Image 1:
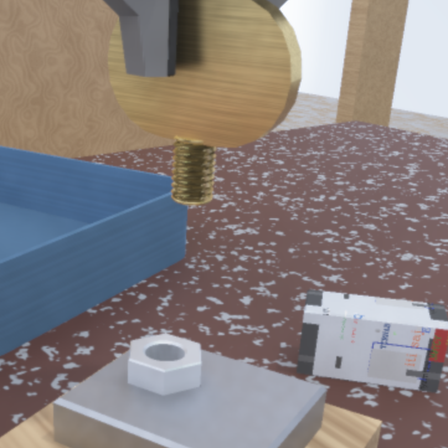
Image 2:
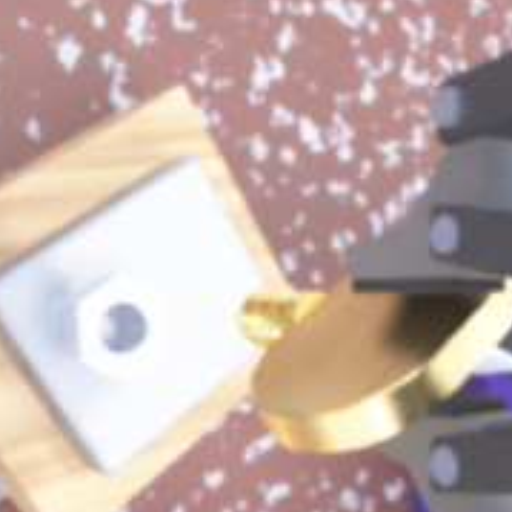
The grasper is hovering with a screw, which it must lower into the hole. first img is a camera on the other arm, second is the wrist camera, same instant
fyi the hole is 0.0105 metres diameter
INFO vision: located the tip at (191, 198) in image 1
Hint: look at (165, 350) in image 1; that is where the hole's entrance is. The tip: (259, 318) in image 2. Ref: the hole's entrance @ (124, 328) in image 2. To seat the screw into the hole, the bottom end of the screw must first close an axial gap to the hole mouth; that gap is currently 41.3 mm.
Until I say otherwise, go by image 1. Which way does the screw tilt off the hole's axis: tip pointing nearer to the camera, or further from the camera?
further
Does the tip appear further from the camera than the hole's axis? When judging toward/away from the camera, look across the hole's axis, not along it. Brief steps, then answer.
Image 1: tip at (191, 198), hole at (165, 350)
Image 2: tip at (259, 318), hole at (124, 328)
Let g be the gap along the axis, d the offset away from image 1's camera, and s the offset to the right in image 1
s ≈ 4.7 mm
In image 1 it looks 36.0 mm out along the axis: 0.89 g + 0.46 d - 0.01 s = 36.0
In image 2 it looks 21.0 mm out along the axis: 0.45 g - 0.84 d + 0.31 s = 21.0
Solving: g = 41.1 mm, d = -1.2 mm
=> no
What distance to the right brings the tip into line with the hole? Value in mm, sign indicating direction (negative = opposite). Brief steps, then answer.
Tip at (191, 198), hole at (165, 350)
Gap along the axis ≈ 41.3 mm
Pushed straight in, it lands at (183, 354)
Its miss has a component of 18.3 px to the right
Scale that way ≈ 3.86 px/mm
Offset = 18.3 / 3.86 = 4.7 mm
=> -4.7
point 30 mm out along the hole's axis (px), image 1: (169, 241)
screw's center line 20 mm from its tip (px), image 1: (196, 113)
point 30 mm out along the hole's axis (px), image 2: (205, 336)
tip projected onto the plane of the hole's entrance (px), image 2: (140, 309)
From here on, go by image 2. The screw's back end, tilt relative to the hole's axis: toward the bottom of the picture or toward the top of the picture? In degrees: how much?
1° down
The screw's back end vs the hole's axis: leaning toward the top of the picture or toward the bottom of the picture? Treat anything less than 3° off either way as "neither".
neither
